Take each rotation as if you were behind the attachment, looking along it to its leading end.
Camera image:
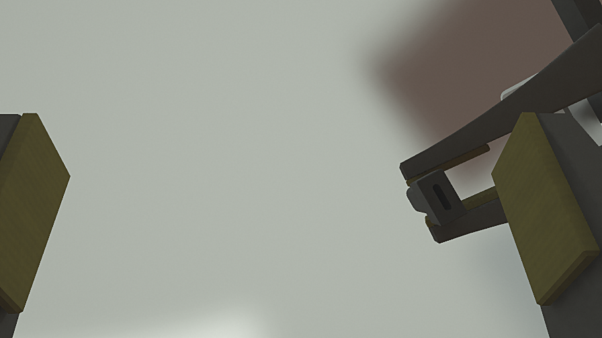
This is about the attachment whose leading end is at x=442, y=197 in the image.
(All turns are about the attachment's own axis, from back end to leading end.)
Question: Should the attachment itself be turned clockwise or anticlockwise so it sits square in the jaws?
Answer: Anticlockwise
